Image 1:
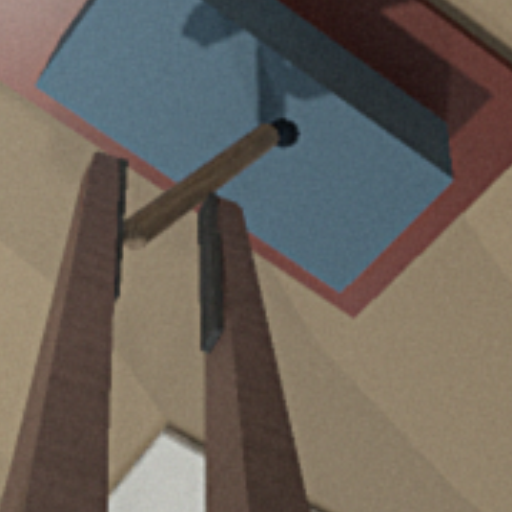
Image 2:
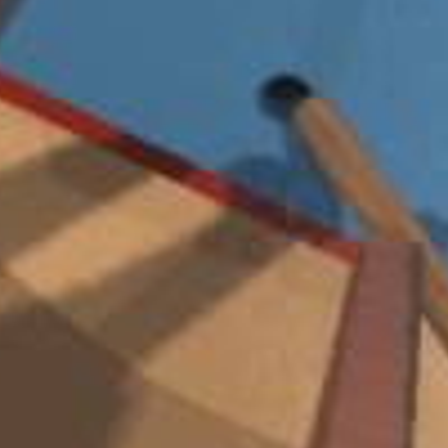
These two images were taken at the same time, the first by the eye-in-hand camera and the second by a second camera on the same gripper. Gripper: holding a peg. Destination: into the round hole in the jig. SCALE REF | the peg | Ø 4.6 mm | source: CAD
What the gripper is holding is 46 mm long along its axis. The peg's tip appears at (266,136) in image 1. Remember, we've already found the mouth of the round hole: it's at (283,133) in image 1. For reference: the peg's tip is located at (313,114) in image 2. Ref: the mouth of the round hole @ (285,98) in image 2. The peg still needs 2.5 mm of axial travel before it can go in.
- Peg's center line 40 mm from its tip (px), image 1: (153,219)
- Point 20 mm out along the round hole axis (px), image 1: (275,193)
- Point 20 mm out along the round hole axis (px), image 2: (294,211)
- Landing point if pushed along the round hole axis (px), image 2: (312,101)
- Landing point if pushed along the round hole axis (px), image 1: (267,129)

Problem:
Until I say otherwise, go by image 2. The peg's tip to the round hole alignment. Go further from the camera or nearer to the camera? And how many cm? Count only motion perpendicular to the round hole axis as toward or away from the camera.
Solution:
Nearer, 0.1 cm

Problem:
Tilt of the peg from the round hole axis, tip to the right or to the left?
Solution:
Left

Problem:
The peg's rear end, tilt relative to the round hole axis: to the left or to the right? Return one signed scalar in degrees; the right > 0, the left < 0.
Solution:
20

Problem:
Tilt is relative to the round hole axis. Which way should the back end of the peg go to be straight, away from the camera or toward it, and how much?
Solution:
Toward the camera, 9 degrees.

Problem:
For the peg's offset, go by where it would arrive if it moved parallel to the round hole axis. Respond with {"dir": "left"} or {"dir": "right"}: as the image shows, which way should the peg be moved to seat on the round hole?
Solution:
{"dir": "left"}
